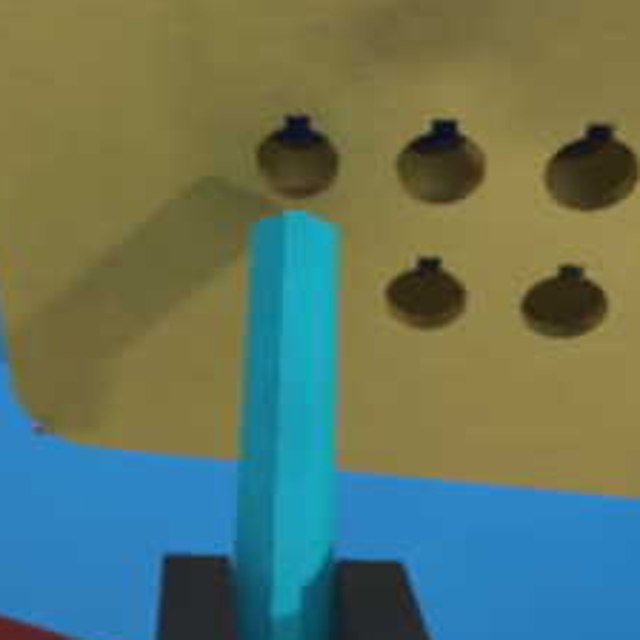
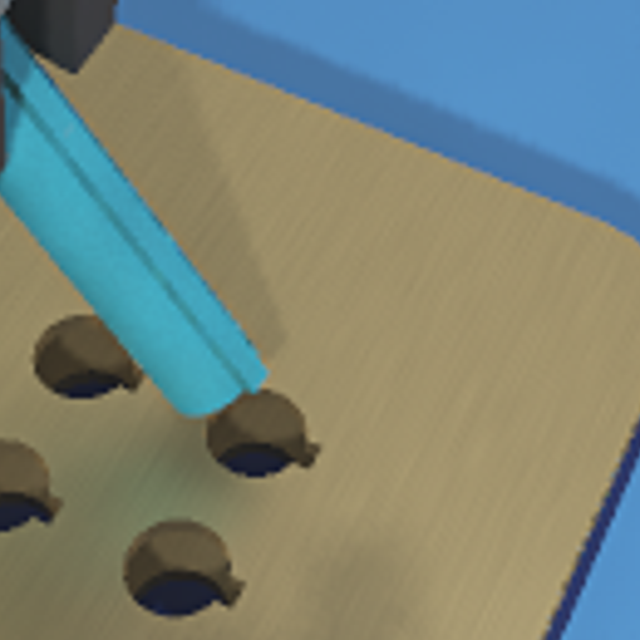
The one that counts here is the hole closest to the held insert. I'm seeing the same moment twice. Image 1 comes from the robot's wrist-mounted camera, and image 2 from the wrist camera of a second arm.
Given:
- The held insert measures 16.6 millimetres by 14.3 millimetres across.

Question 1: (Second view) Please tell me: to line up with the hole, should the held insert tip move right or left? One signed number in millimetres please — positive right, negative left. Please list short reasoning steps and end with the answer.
Tip at (214, 376), hole at (256, 432)
Gap along the axis ≈ 10.5 mm
Pushed straight in, it lands at (214, 413)
Its miss has a component of 41.7 px left
Scale that way ≈ 6.86 px/mm
Offset = 41.7 / 6.86 = 6.1 mm
Answer: 6.1
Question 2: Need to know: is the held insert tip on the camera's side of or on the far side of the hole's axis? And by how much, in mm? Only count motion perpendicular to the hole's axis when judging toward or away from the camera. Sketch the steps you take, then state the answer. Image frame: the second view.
The second view: tip at (214, 376), hole at (256, 432)
The first view: tip at (293, 230), hole at (296, 163)
Let g be the gap along the axis, d the offset away from the second view's camera, and s the offset to the right in the second view
s ≈ -6.1 mm
In the second view it looks 7.7 mm out along the axis: 0.49 g + 0.87 d + 0.02 s = 7.7
In the first view it looks 0.2 mm across the axis (right is positive): -0.88 d - 0.48 s = 0.2
Solving: g = 10.5 mm, d = 3.1 mm
Answer: far side, 3.1 mm
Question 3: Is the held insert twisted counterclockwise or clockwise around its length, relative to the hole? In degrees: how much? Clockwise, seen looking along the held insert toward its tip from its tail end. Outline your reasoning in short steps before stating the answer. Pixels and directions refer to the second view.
Across its tip, its midline runs from (188, 415) to (240, 339)
Matched to the hole, that would run from (191, 415) to (237, 339)
So it's rolled about 4° clockwise
Answer: clockwise, 4°
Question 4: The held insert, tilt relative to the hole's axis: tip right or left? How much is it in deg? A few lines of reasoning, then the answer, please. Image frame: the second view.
Tip at (214, 376)
50 mm back along its center line: (15, 125)
If it were straight, that would be at (214, 163)
The difference has a component of 206.3 px left
At about 8.2 px/mm, that's 206.3 / 8.2 = 25.2 mm
Its tail end leans asin(25.2 / 50) = 30° that way, so its tip points right
Answer: right, 30°
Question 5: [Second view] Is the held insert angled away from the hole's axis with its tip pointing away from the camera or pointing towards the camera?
towards
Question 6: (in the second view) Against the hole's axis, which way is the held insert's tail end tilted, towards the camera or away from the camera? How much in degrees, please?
away, 16°
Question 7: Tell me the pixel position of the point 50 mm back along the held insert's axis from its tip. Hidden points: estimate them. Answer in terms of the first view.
(283, 552)
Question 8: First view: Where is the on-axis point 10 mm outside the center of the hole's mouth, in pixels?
(294, 195)
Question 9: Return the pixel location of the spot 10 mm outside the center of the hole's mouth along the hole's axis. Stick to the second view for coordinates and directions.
(257, 397)
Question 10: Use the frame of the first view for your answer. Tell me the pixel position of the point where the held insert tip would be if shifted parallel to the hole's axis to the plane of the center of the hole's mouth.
(295, 195)
